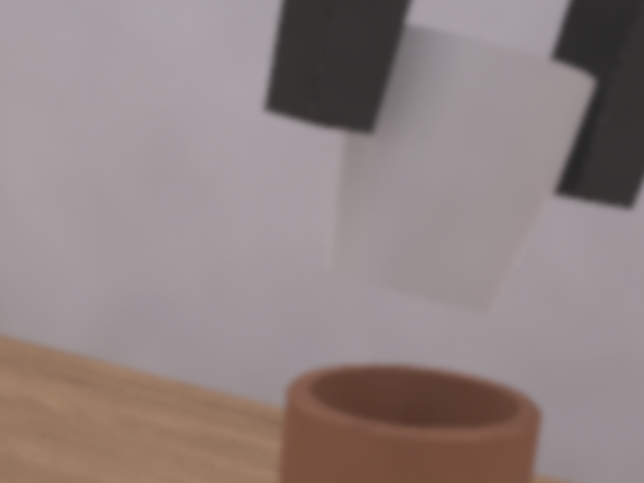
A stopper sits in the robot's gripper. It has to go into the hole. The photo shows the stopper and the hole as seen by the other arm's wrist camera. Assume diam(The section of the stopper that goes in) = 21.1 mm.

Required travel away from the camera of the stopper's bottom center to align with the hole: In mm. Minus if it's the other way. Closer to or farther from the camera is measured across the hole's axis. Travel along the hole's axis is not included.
1.1
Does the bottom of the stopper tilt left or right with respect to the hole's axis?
left
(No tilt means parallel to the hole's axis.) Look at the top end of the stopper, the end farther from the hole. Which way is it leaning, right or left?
Right
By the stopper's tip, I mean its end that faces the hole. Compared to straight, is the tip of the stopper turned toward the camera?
Yes
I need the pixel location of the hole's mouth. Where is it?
(413, 396)
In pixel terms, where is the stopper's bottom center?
(408, 291)
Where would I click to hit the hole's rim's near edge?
(410, 427)
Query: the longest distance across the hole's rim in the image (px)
212
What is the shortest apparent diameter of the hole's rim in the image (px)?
58
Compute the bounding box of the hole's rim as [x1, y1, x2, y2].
[308, 367, 519, 429]
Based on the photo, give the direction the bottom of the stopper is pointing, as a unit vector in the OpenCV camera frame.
[-0.26, 0.94, 0.23]
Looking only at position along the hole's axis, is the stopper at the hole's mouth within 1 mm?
no
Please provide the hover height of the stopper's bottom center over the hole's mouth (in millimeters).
11.1
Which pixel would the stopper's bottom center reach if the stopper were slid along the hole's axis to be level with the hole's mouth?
(395, 397)
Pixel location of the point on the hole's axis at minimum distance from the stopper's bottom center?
(426, 290)
